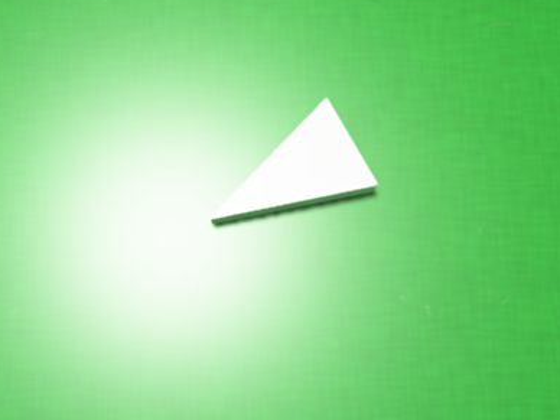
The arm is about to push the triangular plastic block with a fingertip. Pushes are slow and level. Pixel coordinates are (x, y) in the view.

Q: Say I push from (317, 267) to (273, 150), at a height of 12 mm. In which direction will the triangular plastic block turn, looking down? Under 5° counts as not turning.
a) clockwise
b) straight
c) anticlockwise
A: a
